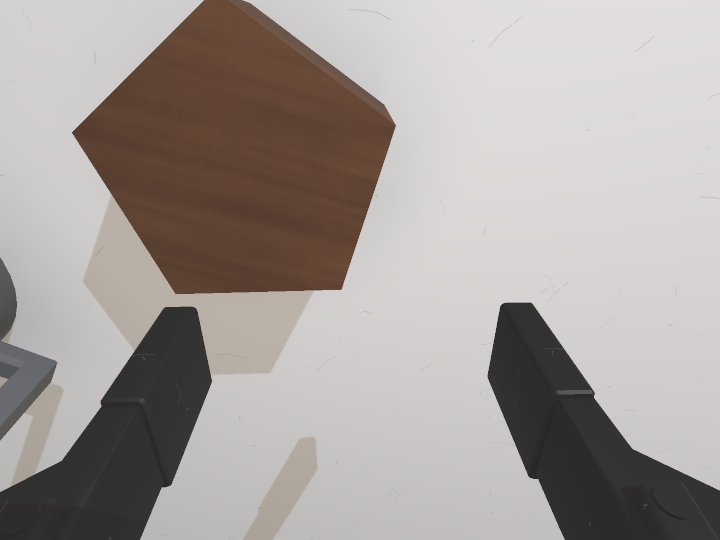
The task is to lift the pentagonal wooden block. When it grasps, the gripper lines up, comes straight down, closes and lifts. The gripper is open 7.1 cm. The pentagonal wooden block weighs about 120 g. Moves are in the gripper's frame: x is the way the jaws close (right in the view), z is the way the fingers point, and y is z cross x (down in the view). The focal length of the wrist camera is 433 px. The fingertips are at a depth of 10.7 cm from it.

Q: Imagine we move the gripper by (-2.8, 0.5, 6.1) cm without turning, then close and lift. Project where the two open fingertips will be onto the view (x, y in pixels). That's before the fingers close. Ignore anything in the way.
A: (180, 256) and (370, 254)

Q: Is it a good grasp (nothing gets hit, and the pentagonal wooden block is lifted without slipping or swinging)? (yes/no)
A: yes
